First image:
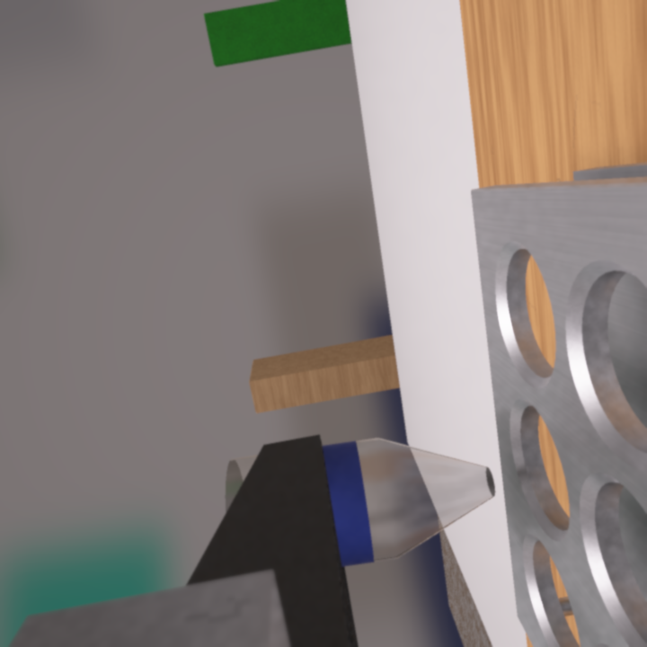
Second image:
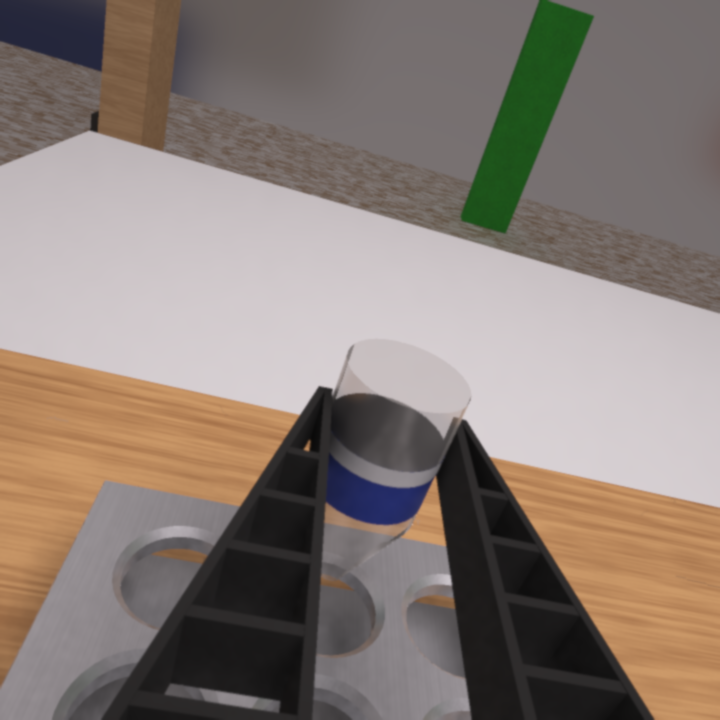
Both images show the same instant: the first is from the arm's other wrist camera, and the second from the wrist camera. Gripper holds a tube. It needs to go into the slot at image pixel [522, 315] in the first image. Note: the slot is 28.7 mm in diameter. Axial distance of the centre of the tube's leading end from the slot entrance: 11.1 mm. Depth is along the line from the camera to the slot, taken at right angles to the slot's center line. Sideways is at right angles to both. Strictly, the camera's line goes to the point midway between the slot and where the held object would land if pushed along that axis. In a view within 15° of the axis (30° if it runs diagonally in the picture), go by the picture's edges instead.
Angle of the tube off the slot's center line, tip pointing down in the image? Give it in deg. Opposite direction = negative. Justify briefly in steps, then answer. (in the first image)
Tip at (490, 481)
30 mm back along its center line: (364, 499)
If it were straight, that would be at (365, 504)
The difference has a component of 4.8 px up in the image
At about 4.43 px/mm, that's 4.8 / 4.43 = 1.1 mm
Its back end leans asin(1.1 / 30) = 2° that way, so its tip points down in the image
=> 2
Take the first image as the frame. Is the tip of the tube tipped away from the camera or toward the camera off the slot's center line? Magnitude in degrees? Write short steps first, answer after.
Tip at (490, 481)
30 mm back along its center line: (364, 499)
If it were straight, that would be at (365, 504)
The difference has a component of 0.0 px away from the camera
At about 0.56 px/mm, that's 0.0 / 0.56 = 0.0 mm
Its back end leans asin(0.0 / 30) = 0° that way
=> 0°
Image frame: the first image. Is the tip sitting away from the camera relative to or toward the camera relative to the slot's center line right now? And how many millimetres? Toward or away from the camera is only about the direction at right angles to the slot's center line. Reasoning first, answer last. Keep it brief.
The first image: tip at (490, 481), slot at (522, 315)
The second image: tip at (329, 569), slot at (459, 623)
Let g be the gap along the axis, d the offset away from the first image's camera, and s the offset downward in the first image
s ≈ 35.4 mm
In the first image it looks 14.0 mm out along the axis: 0.94 g + 0.33 d - 0.05 s = 14.0
In the second image it looks -33.3 mm across the axis (right is positive): -0.82 d - 0.58 s = -33.3
Solving: g = 11.3 mm, d = 15.6 mm
=> Away, 15.6 mm
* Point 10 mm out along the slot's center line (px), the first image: (477, 323)
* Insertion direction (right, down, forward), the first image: [0.98, -0.18, 0.01]
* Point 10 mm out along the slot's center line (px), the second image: (472, 599)
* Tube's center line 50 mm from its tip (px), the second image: (394, 411)
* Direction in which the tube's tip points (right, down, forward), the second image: [-0.30, 0.84, 0.46]
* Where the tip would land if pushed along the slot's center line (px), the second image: (319, 598)
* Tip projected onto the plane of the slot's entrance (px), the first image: (536, 473)
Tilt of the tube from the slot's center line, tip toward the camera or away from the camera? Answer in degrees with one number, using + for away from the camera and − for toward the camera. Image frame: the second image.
-2
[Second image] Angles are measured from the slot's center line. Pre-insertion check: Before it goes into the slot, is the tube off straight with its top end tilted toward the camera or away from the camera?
Its top end is tilted 2° away from the camera.
